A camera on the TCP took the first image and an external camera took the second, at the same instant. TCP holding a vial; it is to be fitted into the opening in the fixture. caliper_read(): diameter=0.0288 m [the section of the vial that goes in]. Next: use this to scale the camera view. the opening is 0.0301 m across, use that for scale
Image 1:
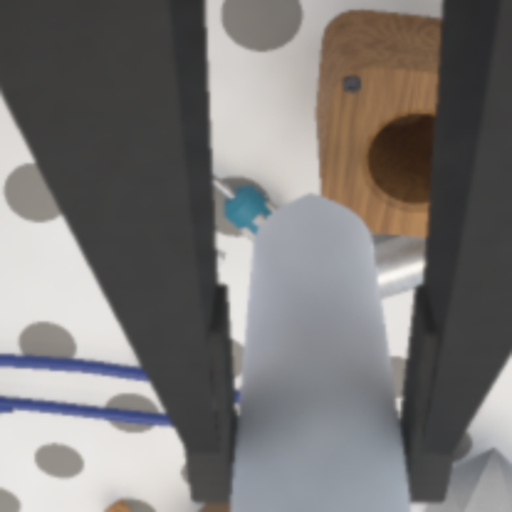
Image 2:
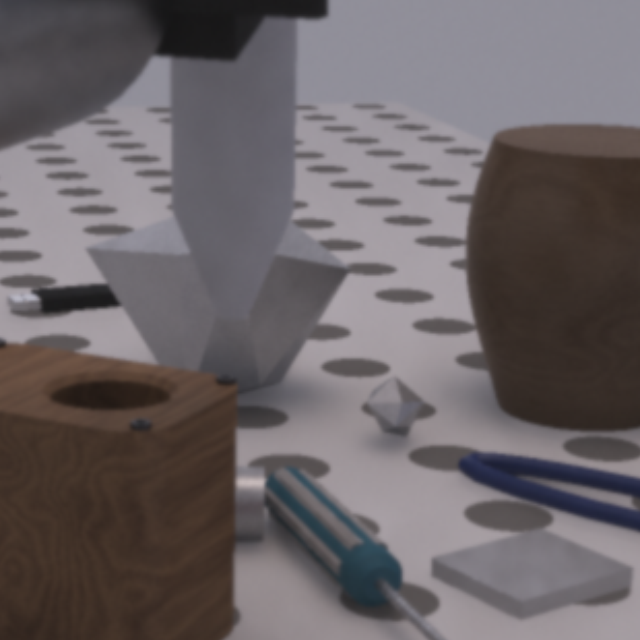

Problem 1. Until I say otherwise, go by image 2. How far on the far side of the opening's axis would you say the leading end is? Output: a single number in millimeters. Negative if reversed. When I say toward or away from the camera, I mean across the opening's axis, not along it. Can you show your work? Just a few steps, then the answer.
Image 2: leading end at (232, 316), opening at (110, 389)
Image 1: leading end at (311, 205), opening at (420, 162)
Let g be the gap along the axis, d the offset away from image 2's camera, and s the offset to the right in image 2
s ≈ 29.8 mm
In image 2 it looks 17.4 mm out along the axis: 0.96 g + 0.29 d - 0.01 s = 17.4
In image 1 it looks 3.0 mm out along the axis: 0.45 g + 0.89 d + 0.09 s = 3.0
Solving: g = 21.6 mm, d = -10.6 mm
=> -10.6
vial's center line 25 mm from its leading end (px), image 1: (313, 250)
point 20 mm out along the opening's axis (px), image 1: (429, 194)
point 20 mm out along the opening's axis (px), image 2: (109, 311)
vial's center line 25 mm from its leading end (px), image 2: (233, 213)
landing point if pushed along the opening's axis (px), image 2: (231, 402)
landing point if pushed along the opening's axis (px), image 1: (310, 170)
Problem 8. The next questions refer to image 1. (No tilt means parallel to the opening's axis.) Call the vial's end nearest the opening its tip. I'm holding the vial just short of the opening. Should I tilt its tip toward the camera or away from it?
Toward the camera.
